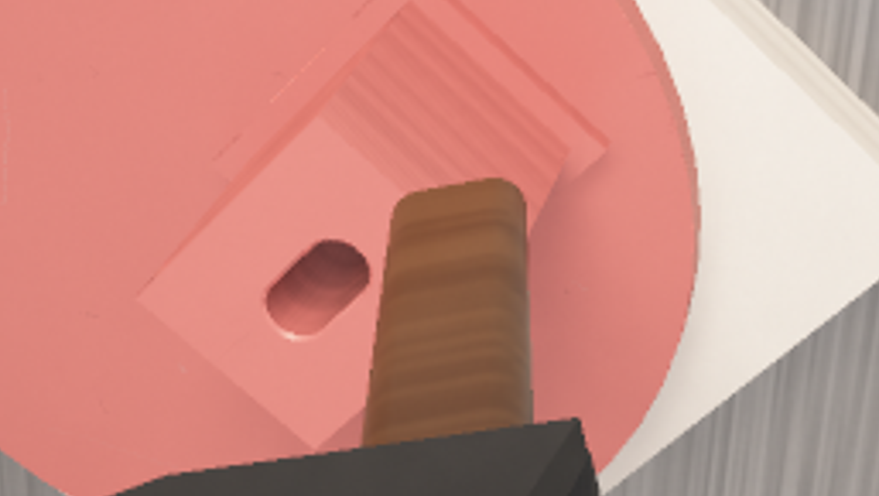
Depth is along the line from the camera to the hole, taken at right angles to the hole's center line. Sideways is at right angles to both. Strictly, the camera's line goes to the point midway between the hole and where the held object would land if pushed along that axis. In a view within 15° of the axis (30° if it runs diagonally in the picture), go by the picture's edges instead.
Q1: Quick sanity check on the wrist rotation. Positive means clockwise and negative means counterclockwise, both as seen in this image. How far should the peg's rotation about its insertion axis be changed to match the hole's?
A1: -37°
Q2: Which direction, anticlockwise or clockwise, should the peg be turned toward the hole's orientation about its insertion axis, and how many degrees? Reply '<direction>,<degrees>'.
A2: anticlockwise,37
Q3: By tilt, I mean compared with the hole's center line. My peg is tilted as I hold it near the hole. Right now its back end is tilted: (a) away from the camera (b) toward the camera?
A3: b
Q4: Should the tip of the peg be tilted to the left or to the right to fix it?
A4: The tip should be tilted to the right.
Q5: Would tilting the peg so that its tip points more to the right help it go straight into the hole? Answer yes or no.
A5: yes
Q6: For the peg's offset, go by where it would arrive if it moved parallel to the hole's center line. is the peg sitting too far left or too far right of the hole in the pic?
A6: too far right
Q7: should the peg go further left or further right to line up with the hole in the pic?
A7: further left
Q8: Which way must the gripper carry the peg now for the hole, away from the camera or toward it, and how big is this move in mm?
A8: Away from the camera, 12 mm.
